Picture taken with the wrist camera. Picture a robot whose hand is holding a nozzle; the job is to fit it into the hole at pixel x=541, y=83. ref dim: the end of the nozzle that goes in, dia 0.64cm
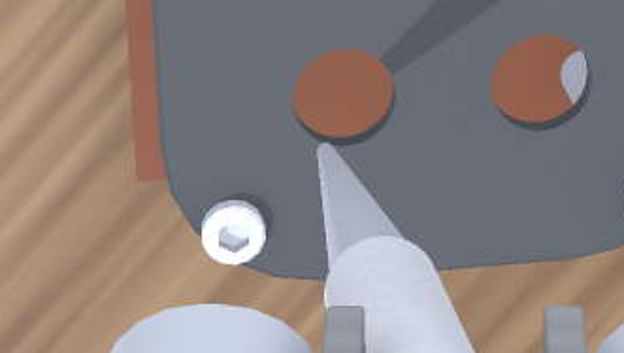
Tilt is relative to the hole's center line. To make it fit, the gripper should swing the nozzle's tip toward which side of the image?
Right

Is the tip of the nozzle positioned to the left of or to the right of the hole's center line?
left

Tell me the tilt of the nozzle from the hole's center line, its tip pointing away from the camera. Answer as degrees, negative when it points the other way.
4

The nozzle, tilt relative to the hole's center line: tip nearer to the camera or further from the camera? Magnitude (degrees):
4° further

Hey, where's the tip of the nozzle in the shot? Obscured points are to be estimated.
(325, 150)

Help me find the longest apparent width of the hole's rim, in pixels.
102

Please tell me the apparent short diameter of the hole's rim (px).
93

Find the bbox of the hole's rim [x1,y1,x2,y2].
[491, 34, 591, 130]

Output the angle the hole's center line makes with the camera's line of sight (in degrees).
24

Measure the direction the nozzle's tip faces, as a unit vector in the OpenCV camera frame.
[-0.18, -0.20, 0.96]

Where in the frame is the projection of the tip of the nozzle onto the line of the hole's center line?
(556, 111)

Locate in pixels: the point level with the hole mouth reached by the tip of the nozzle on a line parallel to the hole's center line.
(317, 121)
